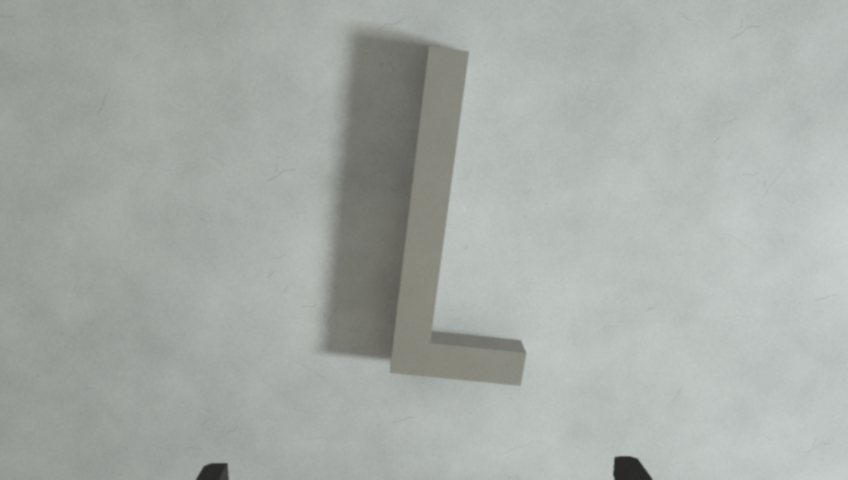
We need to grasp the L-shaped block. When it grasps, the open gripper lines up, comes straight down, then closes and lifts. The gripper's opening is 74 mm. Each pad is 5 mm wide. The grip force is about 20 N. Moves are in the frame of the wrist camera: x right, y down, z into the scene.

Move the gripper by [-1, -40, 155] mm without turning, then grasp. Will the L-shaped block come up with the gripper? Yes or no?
Yes

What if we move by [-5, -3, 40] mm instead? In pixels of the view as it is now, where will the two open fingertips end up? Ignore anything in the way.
[253, 406] and [551, 402]
